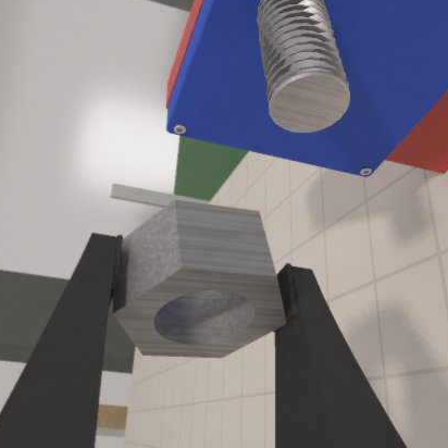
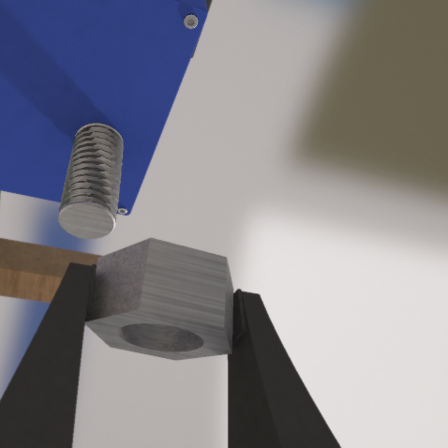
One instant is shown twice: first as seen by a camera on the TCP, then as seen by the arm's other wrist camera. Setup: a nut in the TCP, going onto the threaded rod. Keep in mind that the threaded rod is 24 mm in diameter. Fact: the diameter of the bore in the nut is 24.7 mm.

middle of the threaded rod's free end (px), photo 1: x=309, y=105
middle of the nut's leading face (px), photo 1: x=195, y=252
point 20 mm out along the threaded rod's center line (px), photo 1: x=320, y=157
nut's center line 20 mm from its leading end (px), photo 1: x=204, y=317
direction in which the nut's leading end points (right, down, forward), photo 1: [-0.12, -0.70, 0.71]
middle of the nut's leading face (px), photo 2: x=168, y=273
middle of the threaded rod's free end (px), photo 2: x=86, y=222
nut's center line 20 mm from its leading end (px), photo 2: x=160, y=337
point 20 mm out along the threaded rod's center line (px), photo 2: x=80, y=264
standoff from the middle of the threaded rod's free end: 36.7 mm
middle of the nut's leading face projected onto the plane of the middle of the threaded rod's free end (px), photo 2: x=168, y=188
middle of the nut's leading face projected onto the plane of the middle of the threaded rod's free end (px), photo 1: x=196, y=153
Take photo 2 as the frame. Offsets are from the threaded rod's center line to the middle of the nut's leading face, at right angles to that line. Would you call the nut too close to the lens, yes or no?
Yes
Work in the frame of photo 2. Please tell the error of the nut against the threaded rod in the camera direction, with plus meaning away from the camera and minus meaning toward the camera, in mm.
-24.3 mm
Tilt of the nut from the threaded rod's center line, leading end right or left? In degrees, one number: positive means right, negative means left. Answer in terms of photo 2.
+6
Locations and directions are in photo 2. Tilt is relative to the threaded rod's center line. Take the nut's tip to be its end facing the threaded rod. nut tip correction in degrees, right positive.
-6
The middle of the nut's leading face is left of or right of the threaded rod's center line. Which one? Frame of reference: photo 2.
right
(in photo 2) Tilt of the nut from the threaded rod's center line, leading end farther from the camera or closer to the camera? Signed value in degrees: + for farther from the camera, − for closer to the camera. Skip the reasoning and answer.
-7
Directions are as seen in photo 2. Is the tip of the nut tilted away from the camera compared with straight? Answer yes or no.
no
